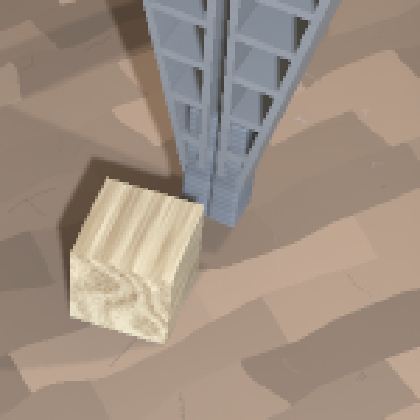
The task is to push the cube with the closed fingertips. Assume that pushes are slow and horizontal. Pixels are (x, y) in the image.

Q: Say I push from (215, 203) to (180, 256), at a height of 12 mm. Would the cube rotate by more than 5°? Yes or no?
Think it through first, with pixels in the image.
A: In the image, it goes mostly down.
The center of mass is at (136, 261). Projected to the push's height, it's at (136, 268).
The push's line passes right of the center of mass.
Pushing down, right of the center of mass, turns it clockwise.
Answer: Yes
